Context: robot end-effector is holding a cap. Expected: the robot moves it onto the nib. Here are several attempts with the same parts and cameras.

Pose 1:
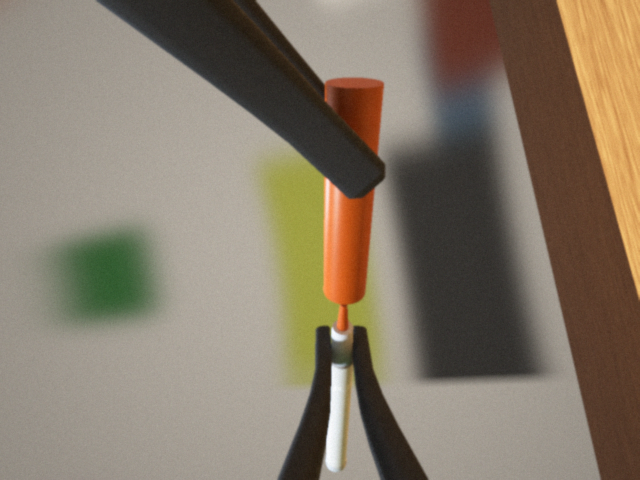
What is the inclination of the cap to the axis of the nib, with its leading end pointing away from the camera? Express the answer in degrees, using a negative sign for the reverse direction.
0
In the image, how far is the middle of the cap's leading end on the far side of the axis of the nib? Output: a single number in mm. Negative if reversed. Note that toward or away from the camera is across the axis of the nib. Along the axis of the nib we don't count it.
0.0

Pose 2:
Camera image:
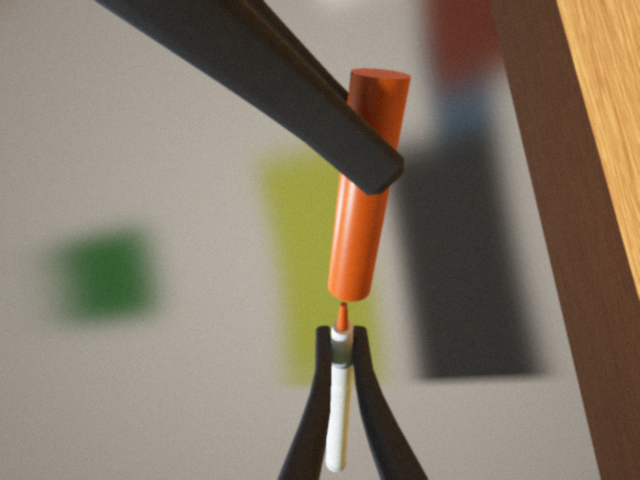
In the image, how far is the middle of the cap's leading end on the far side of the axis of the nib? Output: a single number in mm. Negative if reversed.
-0.8

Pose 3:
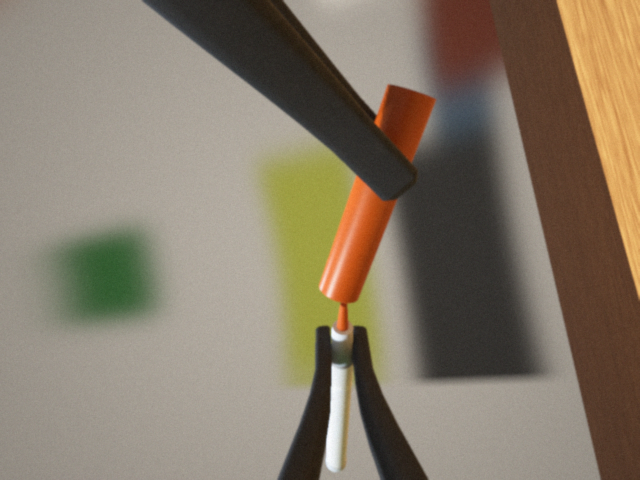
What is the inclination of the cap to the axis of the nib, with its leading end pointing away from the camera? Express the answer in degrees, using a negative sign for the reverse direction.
-13
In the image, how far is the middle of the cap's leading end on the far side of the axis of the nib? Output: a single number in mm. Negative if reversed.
0.0

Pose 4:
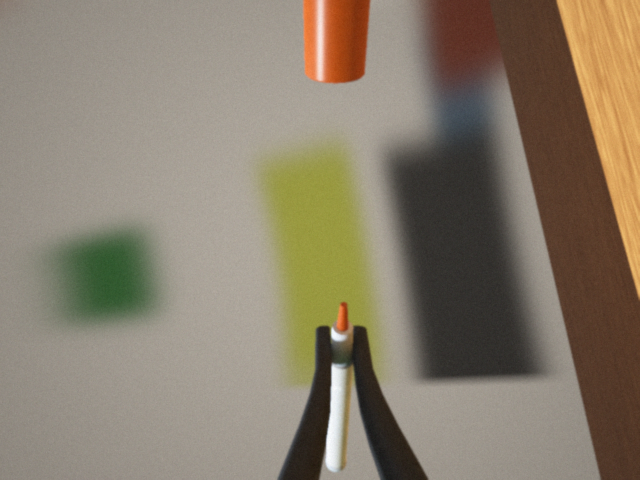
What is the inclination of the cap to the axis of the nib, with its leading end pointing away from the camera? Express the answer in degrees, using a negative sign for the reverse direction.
8
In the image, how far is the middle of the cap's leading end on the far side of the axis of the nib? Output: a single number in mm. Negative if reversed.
-0.3

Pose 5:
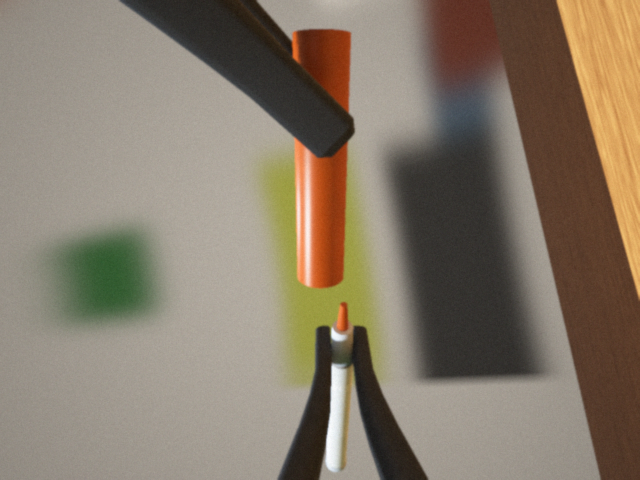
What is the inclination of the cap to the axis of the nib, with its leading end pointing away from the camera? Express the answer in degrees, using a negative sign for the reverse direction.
-11
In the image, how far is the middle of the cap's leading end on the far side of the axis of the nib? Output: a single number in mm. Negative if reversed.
-5.4

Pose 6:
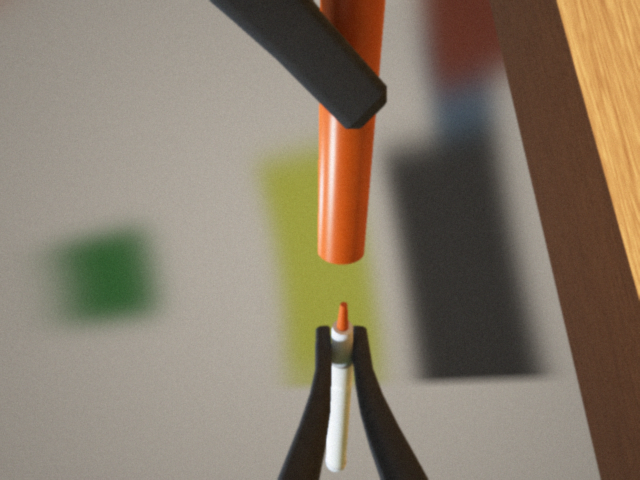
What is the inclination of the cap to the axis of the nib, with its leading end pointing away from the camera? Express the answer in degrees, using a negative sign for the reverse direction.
-3
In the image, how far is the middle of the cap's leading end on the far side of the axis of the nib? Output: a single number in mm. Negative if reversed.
-2.3

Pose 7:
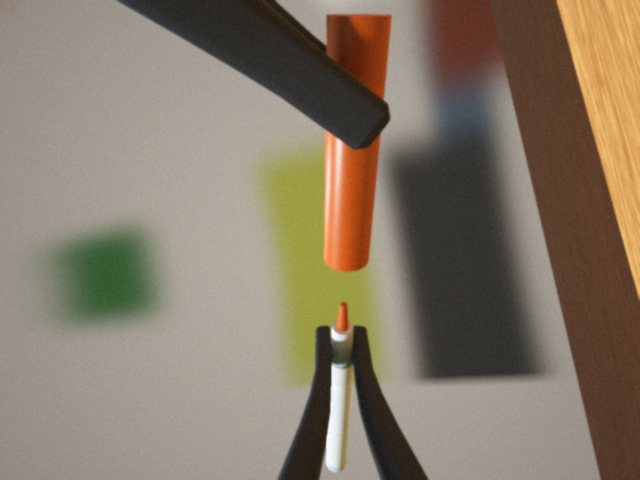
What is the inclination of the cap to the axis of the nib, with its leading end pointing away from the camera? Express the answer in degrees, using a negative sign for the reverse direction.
0
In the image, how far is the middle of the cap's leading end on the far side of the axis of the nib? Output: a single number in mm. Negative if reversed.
-0.4

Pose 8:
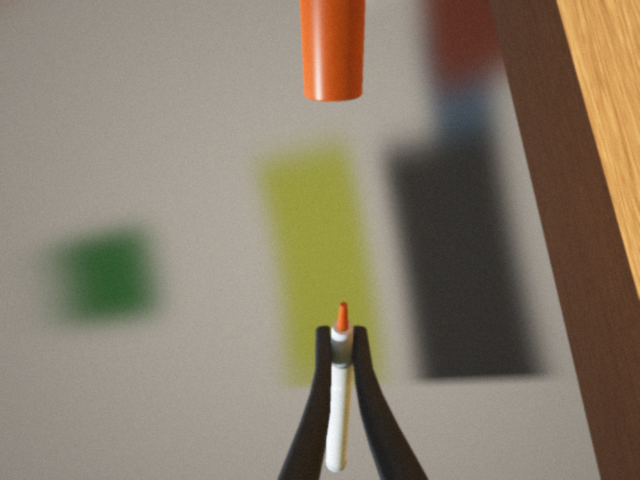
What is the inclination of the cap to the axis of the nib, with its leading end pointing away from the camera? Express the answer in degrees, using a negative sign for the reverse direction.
0
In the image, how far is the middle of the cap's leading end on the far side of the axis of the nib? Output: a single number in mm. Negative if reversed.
-0.5
